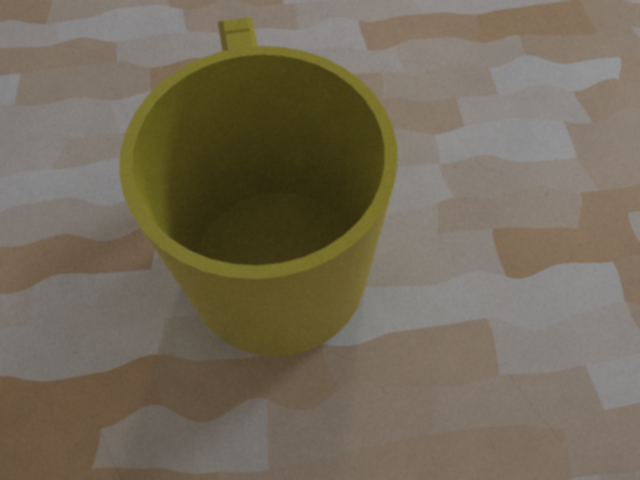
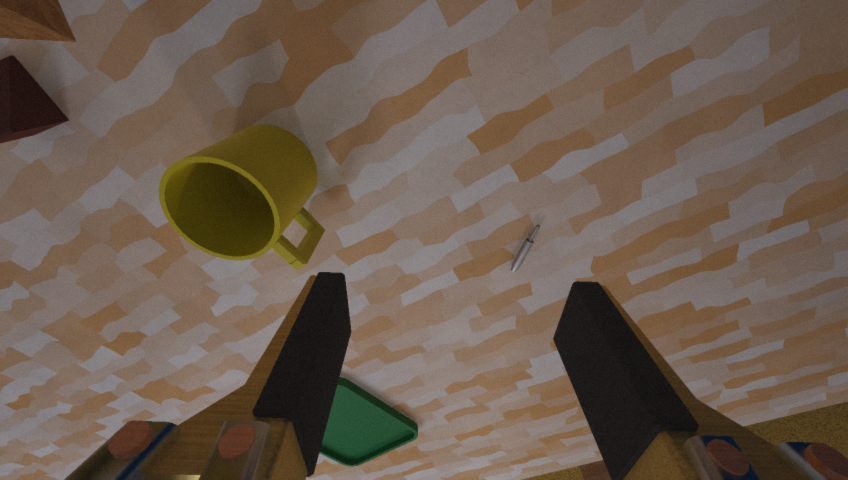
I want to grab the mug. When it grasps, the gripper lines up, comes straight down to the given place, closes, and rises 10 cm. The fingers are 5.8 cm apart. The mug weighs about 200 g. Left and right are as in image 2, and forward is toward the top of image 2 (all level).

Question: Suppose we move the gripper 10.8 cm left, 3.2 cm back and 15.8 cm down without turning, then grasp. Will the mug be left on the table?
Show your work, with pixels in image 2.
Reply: Open fingertips: [253, 187] and [332, 190]
Their height above the table: 5.0 cm
Way in: clear.
The fingers overlap it by 3.6 cm from their tips.
Width at the pads: 0.5 cm
Once gripped, the pads press on it about 5° from head-on.
Weight: about 200 g
Center of mass: [261, 190], 3.3 cm horizontally from the middle of where it's gripped
The pads can hold that.
Answer: No
